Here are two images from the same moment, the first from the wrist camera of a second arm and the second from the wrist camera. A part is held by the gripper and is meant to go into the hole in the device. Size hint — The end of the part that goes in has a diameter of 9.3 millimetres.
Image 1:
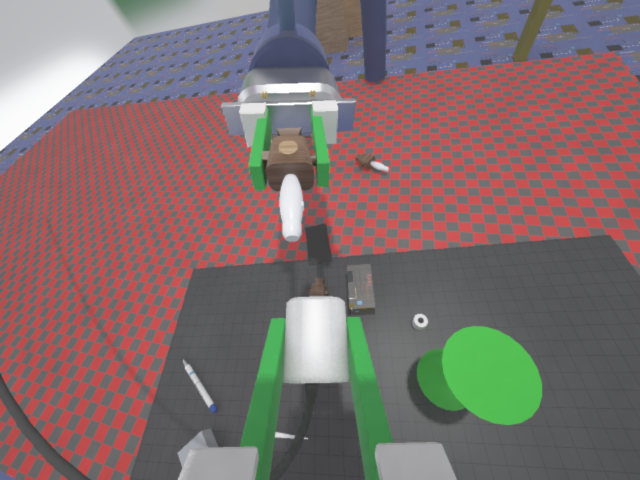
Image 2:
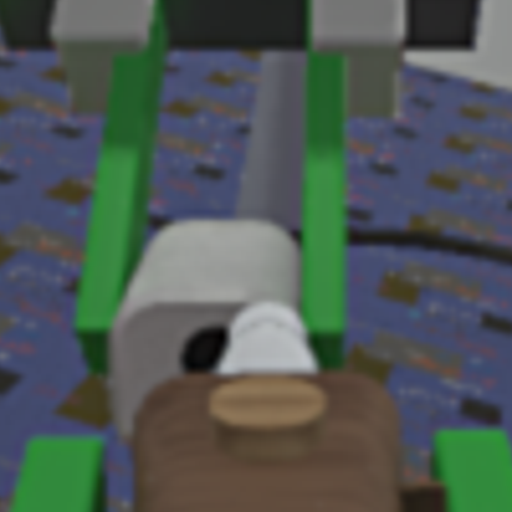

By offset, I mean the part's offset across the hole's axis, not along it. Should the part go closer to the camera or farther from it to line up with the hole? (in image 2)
Farther

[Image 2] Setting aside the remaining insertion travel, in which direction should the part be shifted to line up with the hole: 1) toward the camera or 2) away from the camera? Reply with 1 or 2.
2

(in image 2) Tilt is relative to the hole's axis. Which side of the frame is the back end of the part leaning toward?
Right

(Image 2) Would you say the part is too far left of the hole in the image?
No

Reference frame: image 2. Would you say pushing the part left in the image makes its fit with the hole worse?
No
